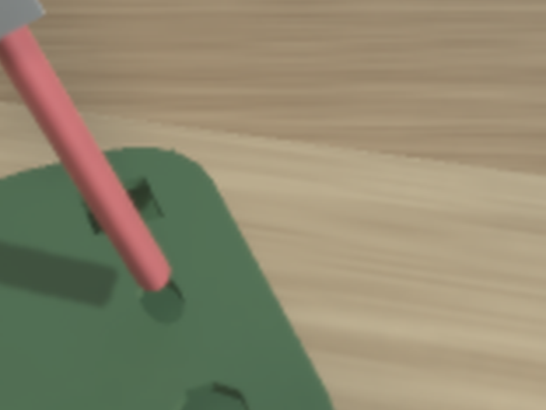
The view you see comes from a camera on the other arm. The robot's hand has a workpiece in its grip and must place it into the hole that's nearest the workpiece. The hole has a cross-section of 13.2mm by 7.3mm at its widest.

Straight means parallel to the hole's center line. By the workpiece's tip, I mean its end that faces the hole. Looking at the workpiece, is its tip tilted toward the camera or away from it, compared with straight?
toward
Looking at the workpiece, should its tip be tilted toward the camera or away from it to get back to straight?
away
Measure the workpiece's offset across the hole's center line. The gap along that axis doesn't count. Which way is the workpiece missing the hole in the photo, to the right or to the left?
It's missing it to the left.
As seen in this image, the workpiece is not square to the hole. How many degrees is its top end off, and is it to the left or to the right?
19 degrees, to the left
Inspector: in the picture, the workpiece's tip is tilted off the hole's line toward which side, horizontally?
Right
